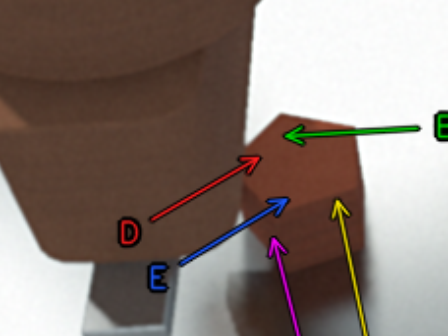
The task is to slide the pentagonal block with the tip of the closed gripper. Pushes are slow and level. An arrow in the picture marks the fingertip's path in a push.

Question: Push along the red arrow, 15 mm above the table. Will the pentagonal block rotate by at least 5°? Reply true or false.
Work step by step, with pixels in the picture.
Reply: The push goes from [151, 219] to [258, 158].
In the picture, it goes mostly right.
The center of mass is at [305, 189]. Projected to the push's height, it's at [304, 184].
The push's line passes above the center of mass.
Pushing right, above the center of mass, turns it clockwise.
Answer: true
